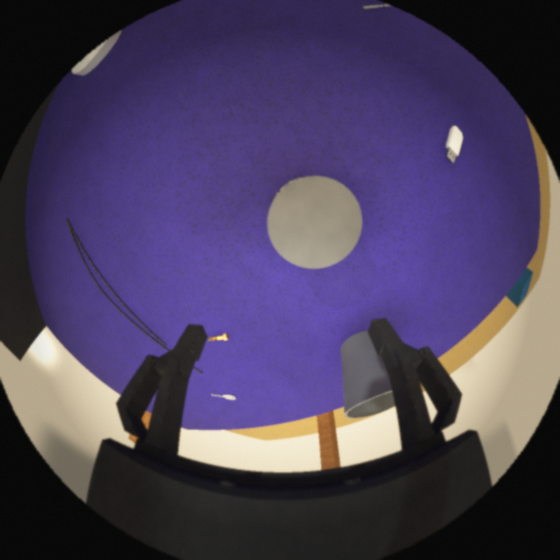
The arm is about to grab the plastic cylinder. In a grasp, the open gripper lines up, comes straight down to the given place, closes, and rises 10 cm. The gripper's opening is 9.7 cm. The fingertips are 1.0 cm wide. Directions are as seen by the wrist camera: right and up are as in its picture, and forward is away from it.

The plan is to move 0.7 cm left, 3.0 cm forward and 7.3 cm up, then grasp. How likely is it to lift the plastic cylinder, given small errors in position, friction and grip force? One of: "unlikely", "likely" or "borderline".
unlikely

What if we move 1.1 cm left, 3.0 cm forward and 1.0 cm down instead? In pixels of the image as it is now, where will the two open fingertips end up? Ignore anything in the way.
[207, 332] and [336, 330]

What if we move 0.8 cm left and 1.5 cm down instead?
[195, 351] and [354, 350]
